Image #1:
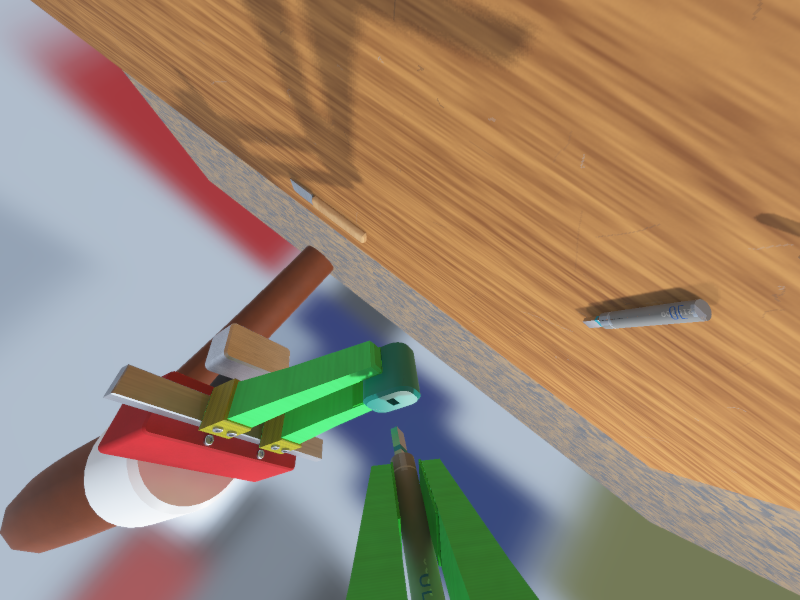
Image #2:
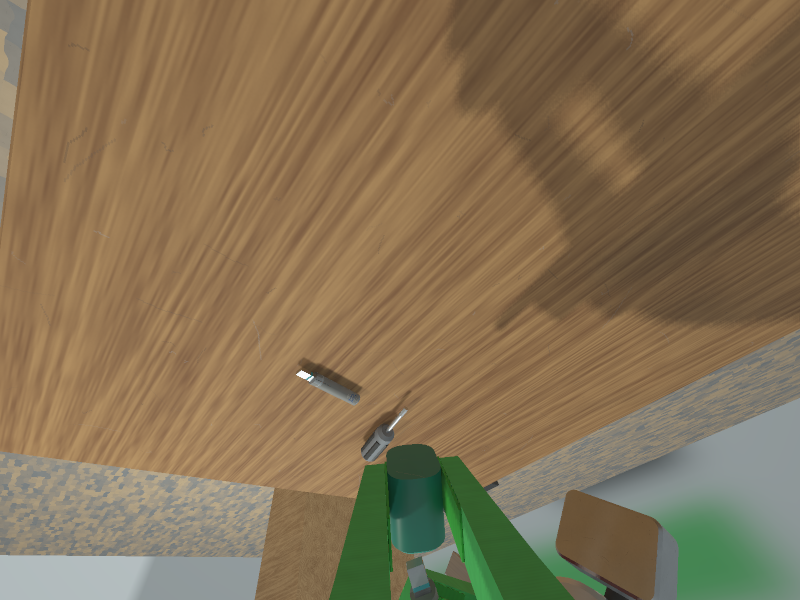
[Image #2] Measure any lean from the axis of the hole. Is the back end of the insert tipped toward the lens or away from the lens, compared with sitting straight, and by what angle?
Away from the lens, 12°
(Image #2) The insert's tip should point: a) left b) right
b
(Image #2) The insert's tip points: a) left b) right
a
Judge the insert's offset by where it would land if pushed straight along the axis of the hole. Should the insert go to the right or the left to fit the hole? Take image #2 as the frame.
It should go to the right.
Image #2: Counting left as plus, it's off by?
2 mm
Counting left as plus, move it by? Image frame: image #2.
-2 mm
